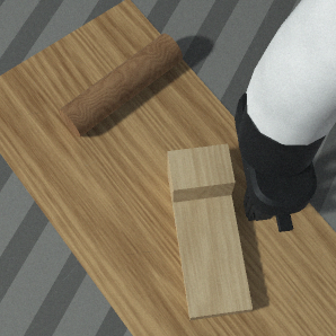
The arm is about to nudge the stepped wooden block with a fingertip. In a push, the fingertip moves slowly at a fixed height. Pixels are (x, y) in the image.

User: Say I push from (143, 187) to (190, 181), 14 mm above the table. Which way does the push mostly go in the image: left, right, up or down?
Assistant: right

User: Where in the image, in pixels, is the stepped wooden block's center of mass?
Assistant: (204, 212)

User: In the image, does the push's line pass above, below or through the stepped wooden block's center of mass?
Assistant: Above it

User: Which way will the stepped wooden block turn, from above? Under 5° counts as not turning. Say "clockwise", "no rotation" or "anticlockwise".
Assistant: clockwise
